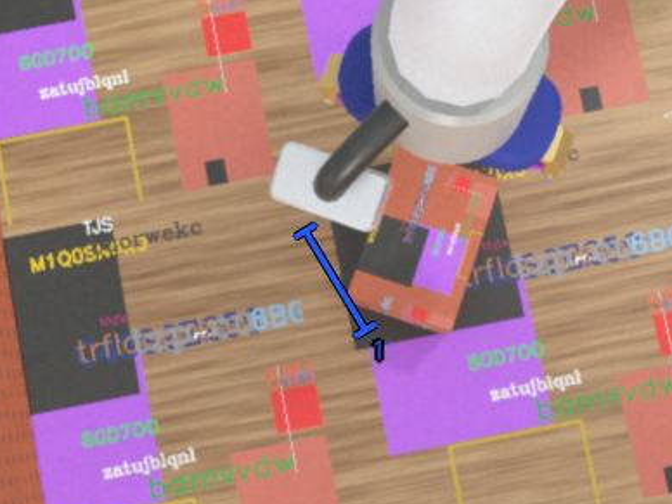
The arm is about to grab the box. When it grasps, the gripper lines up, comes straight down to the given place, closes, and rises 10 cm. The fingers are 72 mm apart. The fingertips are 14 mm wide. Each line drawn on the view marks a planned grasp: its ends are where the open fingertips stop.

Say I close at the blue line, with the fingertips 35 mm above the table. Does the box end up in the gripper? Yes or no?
No
